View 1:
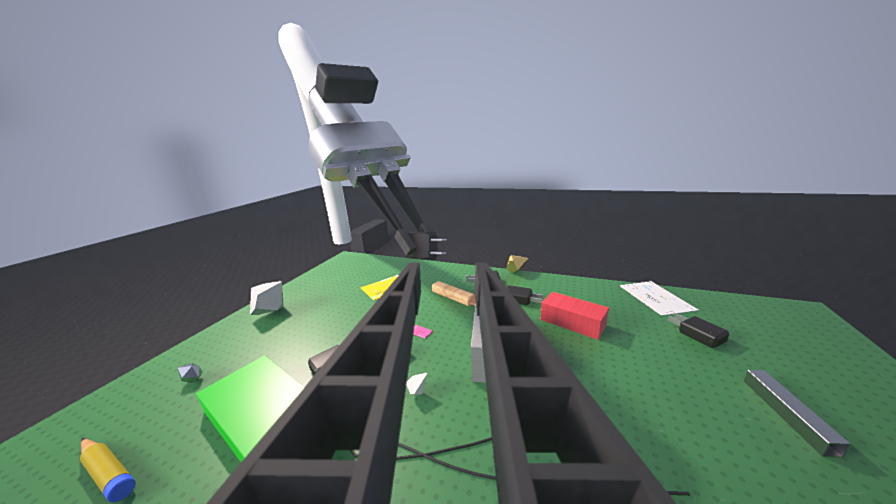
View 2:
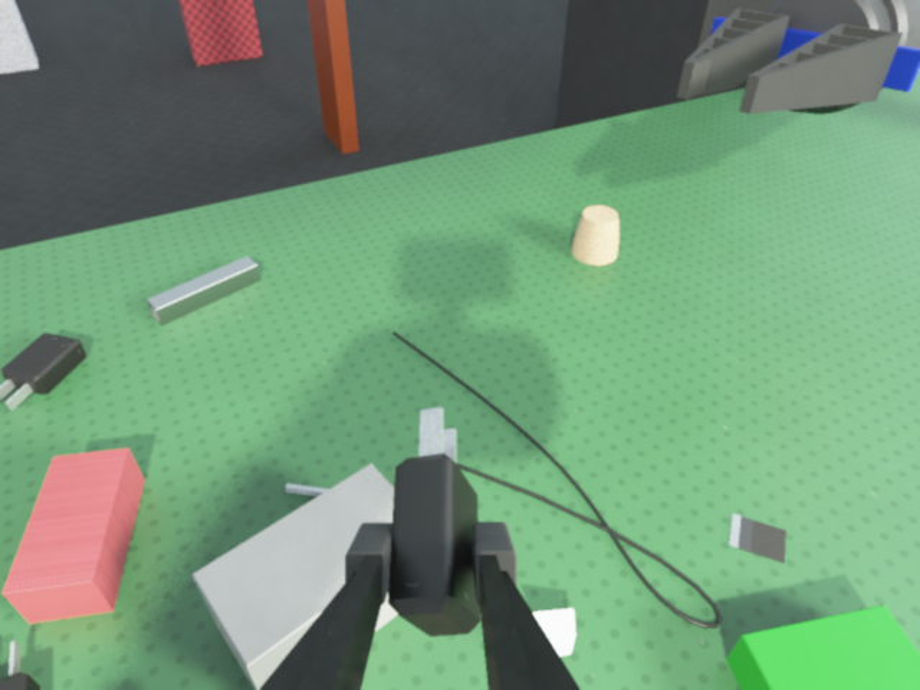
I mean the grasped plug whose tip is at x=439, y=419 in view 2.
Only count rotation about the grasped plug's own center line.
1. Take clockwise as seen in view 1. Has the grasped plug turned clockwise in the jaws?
yes

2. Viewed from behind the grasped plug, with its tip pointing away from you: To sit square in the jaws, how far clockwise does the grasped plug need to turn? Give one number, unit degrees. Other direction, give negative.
17

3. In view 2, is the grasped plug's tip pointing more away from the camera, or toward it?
away

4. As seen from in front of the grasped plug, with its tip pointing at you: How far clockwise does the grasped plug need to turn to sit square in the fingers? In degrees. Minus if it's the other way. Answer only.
-17
